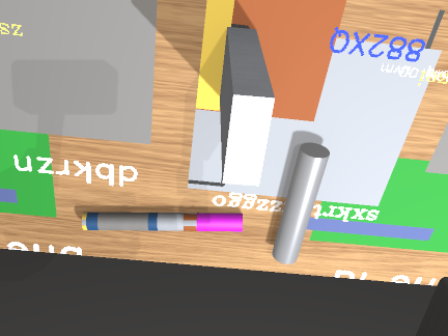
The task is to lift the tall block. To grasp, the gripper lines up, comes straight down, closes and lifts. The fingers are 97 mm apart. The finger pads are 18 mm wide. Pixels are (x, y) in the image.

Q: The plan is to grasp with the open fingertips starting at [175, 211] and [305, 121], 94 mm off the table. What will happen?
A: It slips out as the fingers close.
